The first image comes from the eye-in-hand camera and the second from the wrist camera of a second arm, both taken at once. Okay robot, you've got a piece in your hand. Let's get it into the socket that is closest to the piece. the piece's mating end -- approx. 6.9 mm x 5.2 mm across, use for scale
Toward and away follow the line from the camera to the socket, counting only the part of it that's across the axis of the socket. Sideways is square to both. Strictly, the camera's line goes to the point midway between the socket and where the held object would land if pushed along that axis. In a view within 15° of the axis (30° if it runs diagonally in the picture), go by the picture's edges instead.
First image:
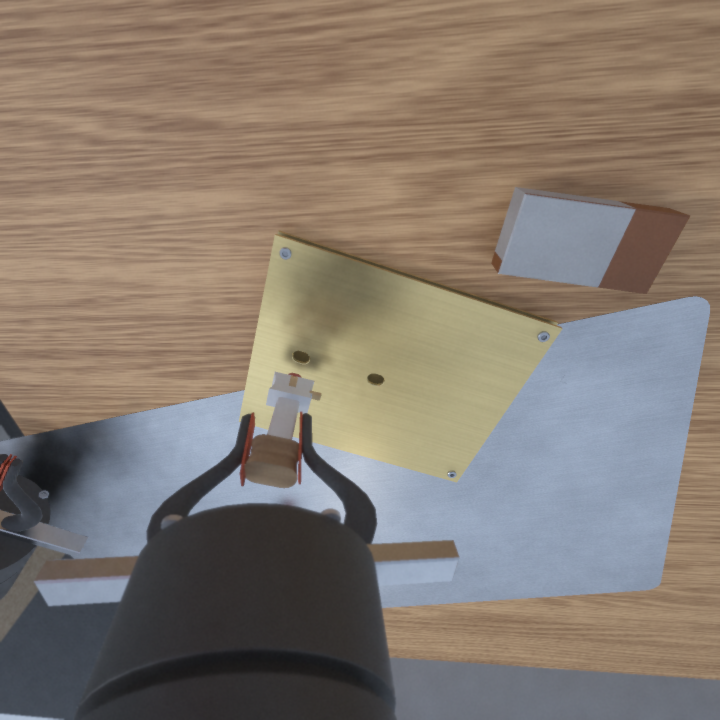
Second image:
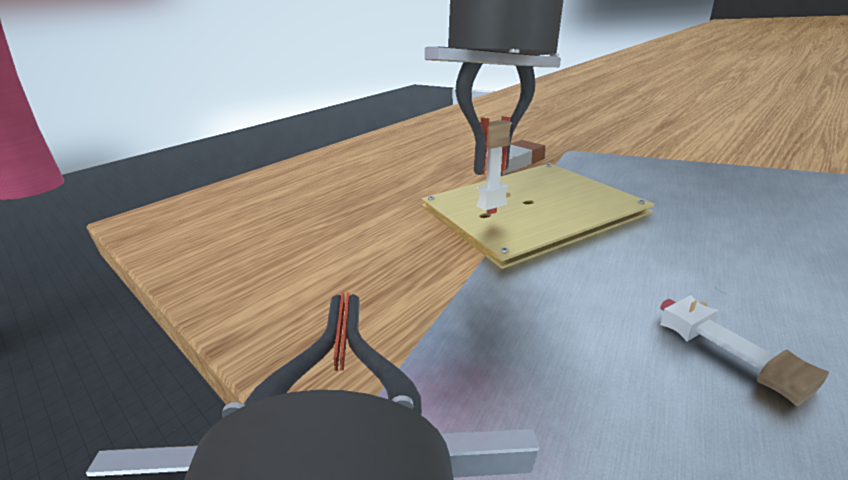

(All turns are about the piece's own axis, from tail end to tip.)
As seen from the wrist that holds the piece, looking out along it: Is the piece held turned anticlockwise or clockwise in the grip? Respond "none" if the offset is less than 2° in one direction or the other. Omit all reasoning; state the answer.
clockwise
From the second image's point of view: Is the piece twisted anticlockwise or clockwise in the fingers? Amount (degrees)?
clockwise, 12°
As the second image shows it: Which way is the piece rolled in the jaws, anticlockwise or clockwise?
clockwise
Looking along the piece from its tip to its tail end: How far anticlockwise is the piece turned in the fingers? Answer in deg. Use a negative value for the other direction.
12
